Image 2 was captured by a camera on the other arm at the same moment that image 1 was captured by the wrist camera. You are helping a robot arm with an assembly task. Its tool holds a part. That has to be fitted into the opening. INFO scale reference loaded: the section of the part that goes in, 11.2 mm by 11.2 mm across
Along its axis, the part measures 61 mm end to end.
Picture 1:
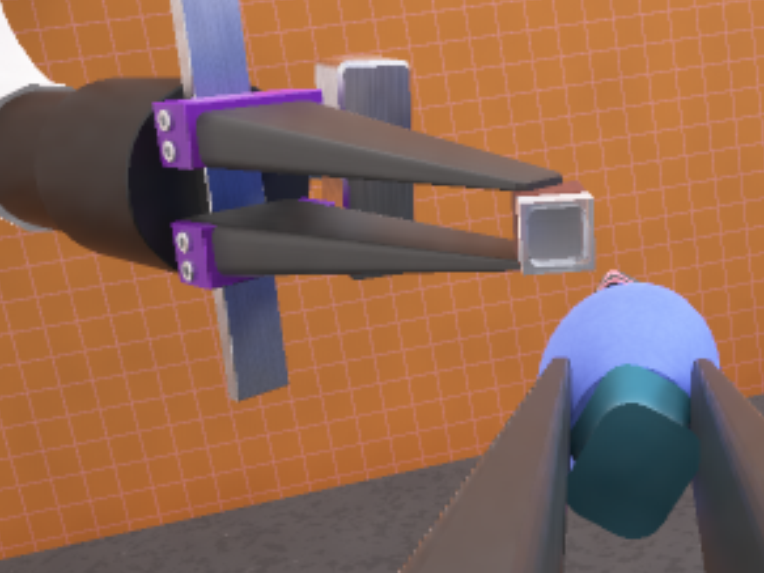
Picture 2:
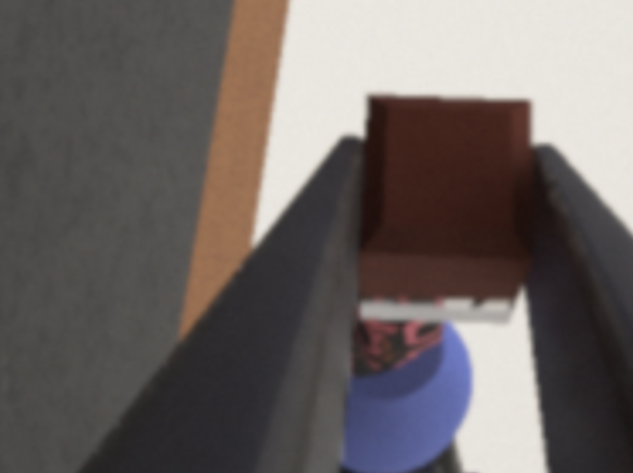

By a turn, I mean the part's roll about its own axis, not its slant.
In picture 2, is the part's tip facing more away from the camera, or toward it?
toward

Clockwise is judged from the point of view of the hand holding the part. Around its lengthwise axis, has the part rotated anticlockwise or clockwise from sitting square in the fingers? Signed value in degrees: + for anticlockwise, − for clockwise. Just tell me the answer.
-29
